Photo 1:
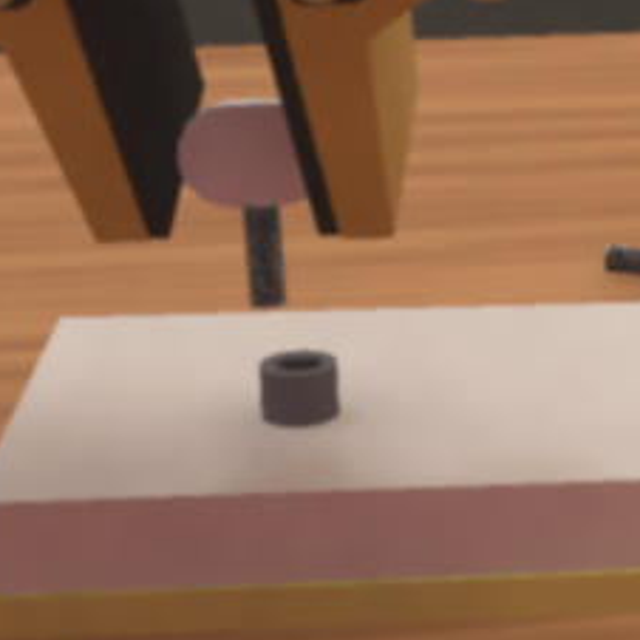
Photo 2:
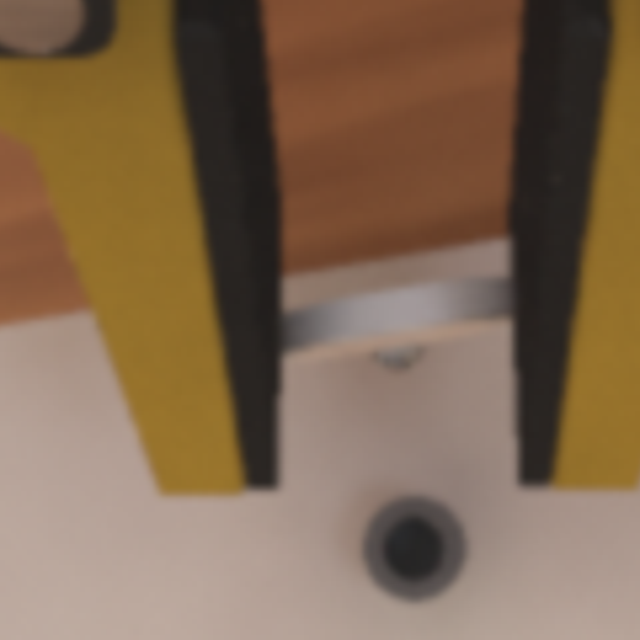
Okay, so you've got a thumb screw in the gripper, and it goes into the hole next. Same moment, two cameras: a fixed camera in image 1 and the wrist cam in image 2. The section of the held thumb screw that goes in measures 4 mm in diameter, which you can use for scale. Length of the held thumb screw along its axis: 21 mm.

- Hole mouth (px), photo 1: x=298, y=362
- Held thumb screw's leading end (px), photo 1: x=268, y=304
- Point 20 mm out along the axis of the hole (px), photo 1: x=289, y=186
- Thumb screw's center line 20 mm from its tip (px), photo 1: x=253, y=114
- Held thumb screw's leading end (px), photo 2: x=397, y=341
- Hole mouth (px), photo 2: x=414, y=549
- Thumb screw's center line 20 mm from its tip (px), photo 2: x=397, y=313
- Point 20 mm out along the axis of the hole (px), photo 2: x=406, y=552
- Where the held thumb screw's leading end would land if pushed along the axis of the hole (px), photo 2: x=402, y=357
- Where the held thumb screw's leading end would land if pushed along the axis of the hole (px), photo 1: x=274, y=409

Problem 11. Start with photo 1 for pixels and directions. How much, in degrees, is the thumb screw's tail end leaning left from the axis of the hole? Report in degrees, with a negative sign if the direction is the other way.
2

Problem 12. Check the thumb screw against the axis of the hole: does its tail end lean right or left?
Left

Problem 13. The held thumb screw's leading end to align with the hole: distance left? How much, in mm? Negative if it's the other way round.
-3

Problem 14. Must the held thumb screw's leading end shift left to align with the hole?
No

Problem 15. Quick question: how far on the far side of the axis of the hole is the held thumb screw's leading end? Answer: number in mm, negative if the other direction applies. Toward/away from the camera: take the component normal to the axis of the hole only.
-14

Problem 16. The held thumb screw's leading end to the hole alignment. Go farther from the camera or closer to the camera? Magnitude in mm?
Farther, 14 mm
